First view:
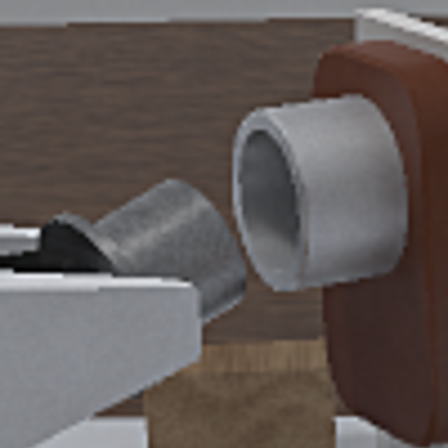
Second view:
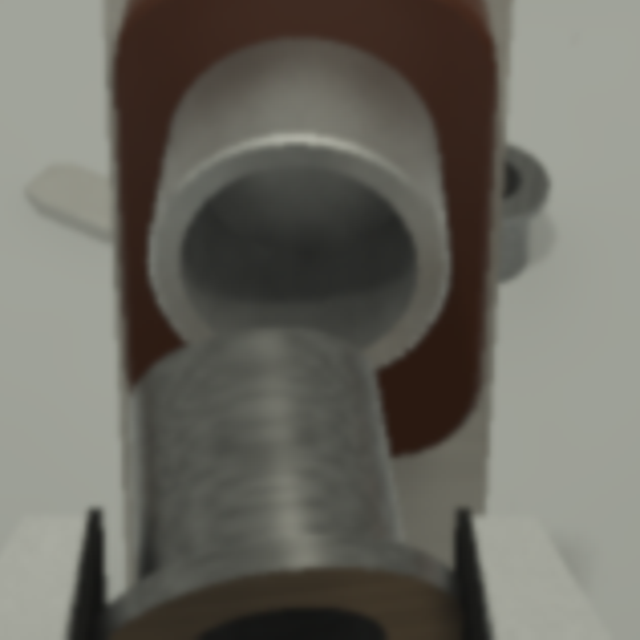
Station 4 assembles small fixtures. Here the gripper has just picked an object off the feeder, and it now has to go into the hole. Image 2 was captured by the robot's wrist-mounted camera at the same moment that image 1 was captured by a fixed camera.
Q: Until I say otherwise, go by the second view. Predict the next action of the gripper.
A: Swing the object's tail end 10° to the left and 18° nearer to the camera, pivoting on its leading end. Shift the object 3.2 mm to the right and 5.4 mm nearer to the camera. Then slide it straight in.
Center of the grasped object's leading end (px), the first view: (202, 241)
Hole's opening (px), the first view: (268, 201)
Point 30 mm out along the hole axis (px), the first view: (71, 232)
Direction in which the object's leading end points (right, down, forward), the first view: [0.78, -0.46, 0.43]
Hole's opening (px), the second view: (298, 267)
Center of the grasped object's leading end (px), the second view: (253, 396)
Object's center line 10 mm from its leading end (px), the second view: (266, 525)
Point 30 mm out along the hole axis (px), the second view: (287, 575)
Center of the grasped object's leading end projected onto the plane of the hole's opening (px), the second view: (259, 316)
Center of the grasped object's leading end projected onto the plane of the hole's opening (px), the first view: (260, 232)
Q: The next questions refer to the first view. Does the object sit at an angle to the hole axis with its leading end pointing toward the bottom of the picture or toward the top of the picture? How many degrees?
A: 20° up
